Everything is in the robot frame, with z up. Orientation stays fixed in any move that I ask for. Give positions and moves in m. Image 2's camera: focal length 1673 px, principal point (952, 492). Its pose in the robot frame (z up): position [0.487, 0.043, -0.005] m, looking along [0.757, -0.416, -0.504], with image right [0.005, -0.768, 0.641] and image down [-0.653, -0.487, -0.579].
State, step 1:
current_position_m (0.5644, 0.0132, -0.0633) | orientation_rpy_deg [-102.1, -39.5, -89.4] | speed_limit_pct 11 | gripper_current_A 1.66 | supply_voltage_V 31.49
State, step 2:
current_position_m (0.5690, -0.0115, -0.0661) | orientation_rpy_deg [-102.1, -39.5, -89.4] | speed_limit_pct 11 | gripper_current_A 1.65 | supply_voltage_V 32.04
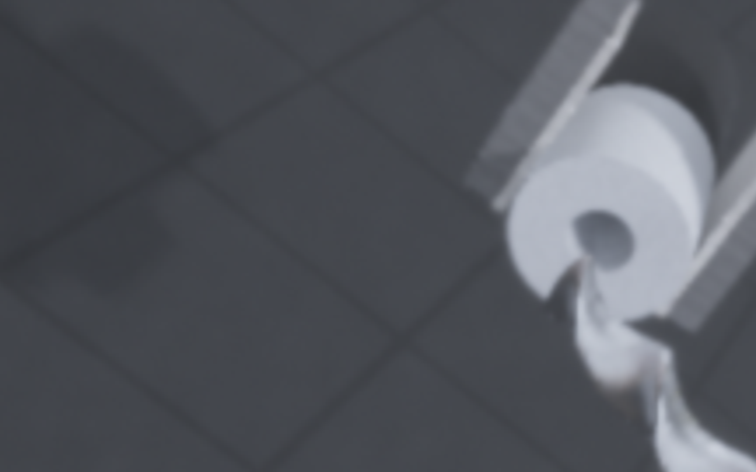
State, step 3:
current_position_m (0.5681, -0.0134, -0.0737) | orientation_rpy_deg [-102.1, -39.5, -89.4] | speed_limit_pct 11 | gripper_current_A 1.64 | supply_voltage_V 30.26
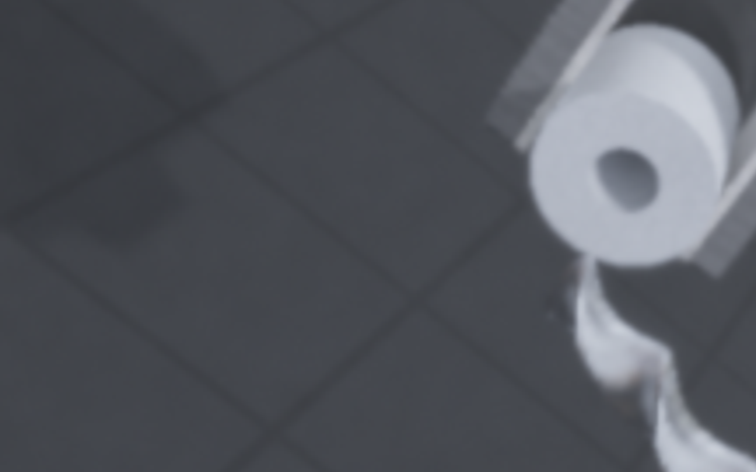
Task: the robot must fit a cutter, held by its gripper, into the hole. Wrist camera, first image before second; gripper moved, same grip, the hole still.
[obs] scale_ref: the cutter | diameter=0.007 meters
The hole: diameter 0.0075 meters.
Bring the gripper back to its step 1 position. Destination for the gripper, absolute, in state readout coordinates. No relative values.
(0.5644, 0.0132, -0.0633)

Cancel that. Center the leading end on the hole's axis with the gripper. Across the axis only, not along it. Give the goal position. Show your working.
Now at (0.5681, -0.0134, -0.0737)
Move by (-0.0001, -0.0012, -0.0004)
x: 0.5681 - 0.0001 = 0.5680
y: -0.0134 - 0.0012 = -0.0146
z: -0.0737 - 0.0004 = -0.0741
=> (0.5680, -0.0146, -0.0741)
